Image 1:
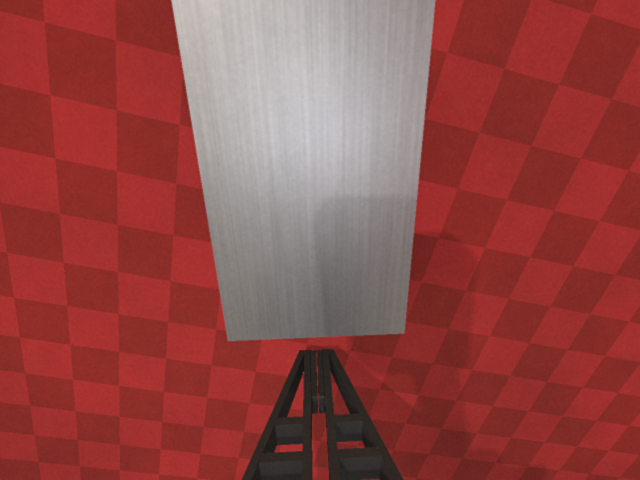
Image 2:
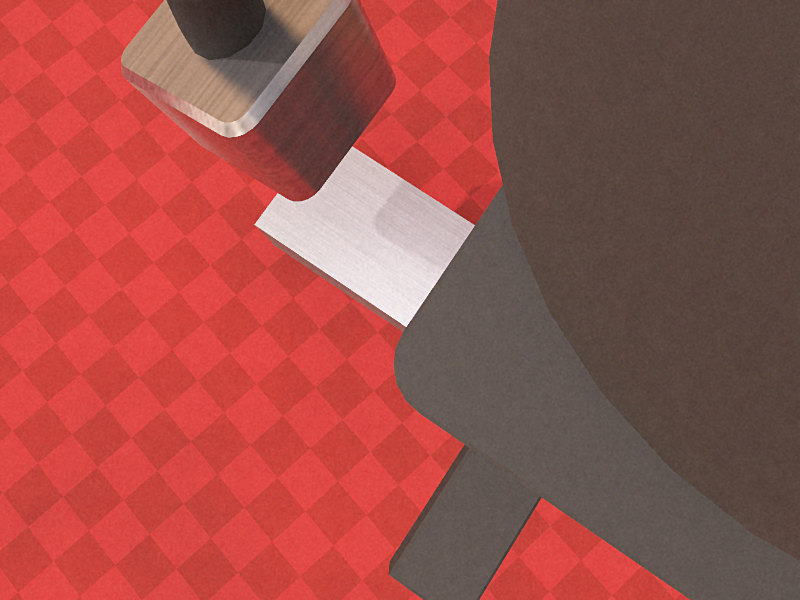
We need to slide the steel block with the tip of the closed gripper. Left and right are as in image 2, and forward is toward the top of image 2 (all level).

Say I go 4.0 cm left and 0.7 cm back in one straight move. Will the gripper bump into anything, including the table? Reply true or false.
true
